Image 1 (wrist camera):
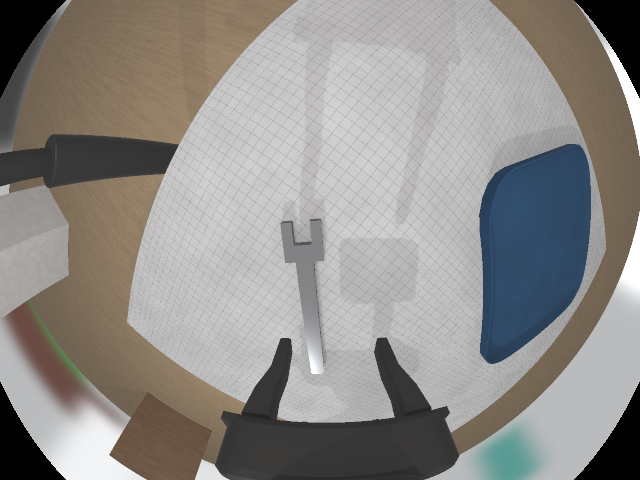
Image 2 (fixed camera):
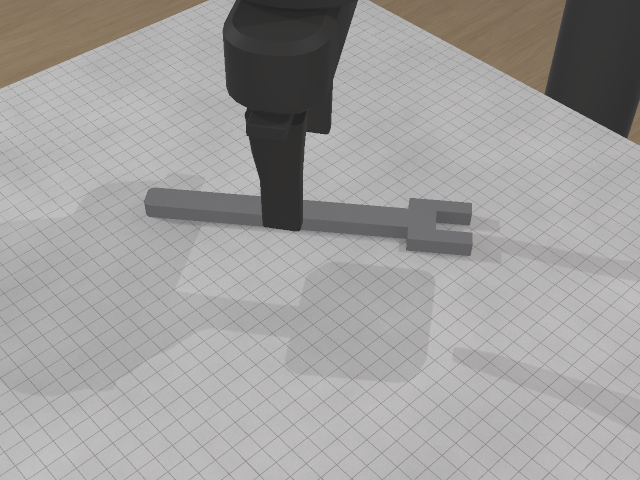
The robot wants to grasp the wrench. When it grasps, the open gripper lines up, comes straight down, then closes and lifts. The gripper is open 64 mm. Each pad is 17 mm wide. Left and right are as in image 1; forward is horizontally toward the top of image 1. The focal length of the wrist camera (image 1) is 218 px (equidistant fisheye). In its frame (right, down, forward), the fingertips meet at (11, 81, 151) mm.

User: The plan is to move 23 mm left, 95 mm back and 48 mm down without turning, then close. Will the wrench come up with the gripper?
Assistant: No.

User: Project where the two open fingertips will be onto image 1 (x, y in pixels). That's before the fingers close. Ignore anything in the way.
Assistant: (282, 372) and (336, 374)

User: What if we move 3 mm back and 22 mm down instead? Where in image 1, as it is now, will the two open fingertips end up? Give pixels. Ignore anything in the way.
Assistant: (295, 330) and (369, 330)

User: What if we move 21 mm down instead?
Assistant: (294, 329) and (370, 329)
